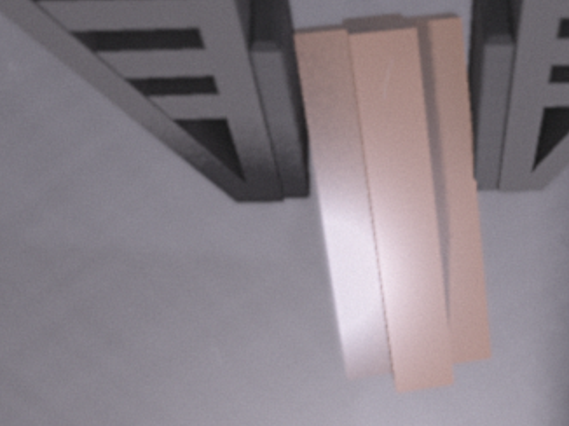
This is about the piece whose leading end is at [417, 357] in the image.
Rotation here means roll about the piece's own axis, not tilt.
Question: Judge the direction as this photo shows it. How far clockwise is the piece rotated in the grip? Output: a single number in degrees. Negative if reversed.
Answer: -4
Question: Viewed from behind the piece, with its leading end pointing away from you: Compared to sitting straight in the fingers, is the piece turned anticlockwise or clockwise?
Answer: Anticlockwise
